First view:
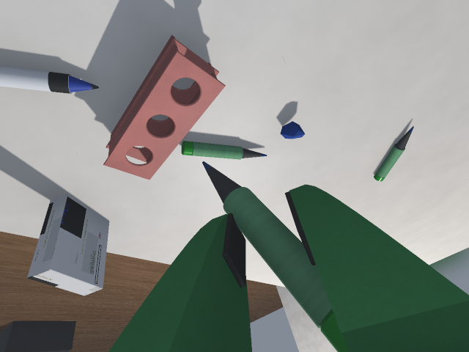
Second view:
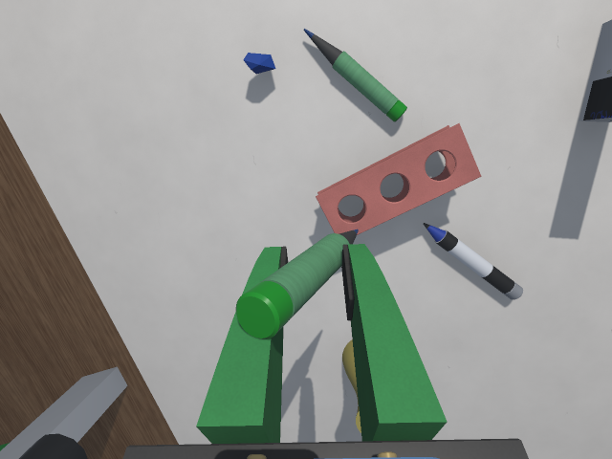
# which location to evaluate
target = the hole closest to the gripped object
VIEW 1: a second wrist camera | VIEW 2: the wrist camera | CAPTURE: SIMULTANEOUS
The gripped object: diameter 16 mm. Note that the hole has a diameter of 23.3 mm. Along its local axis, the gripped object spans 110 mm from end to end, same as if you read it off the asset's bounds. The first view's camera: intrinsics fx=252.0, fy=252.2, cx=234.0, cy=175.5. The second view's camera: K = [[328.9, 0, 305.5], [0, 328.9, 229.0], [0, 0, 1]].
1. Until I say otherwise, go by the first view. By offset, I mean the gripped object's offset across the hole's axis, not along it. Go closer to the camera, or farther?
Closer.
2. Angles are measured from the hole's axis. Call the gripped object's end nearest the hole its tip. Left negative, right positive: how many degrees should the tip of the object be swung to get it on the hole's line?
18°
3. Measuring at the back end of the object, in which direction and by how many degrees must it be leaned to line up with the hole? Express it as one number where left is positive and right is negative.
+18°
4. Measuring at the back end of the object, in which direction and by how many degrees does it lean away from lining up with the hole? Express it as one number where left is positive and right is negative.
-18°
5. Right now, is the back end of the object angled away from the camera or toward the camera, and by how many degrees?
Toward the camera, 7 degrees
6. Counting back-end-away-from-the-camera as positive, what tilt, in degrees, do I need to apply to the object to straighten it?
7 degrees
